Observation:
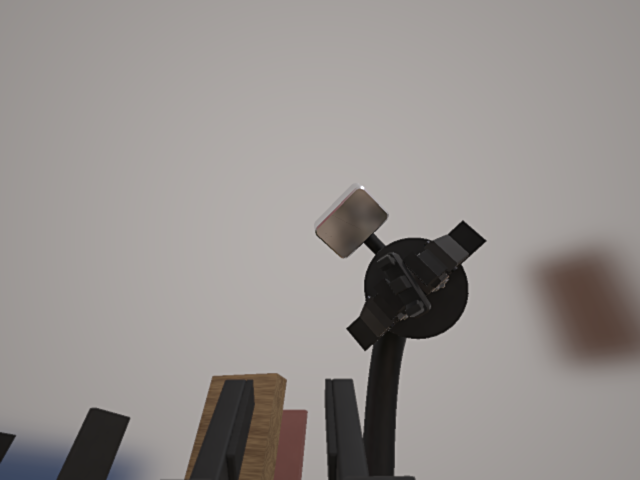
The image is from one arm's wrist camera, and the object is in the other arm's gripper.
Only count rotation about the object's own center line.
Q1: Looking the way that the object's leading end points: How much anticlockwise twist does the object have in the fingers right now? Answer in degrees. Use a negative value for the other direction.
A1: 12

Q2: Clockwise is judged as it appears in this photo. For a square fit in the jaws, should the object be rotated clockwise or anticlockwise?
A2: anticlockwise

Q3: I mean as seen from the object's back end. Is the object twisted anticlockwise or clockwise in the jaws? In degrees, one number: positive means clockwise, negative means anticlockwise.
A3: -12

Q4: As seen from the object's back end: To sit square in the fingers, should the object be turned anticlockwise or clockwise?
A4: clockwise
